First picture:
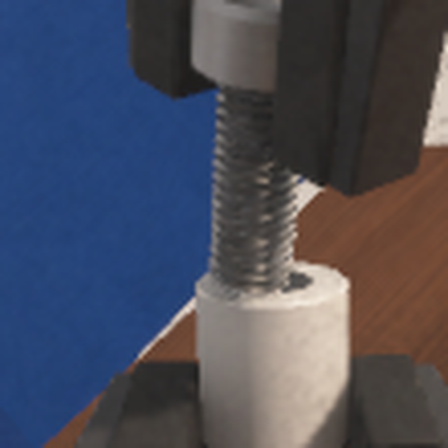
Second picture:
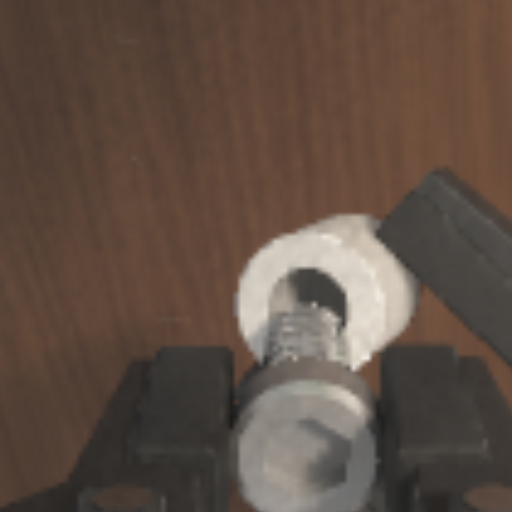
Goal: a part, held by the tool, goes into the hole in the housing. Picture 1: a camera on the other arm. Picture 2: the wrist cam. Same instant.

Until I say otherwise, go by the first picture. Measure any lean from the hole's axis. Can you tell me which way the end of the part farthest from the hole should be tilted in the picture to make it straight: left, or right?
Left
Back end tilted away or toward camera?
toward
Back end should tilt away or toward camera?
away
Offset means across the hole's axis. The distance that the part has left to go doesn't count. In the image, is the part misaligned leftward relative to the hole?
Yes
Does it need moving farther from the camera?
Yes.
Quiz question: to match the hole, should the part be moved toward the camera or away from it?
Away from it
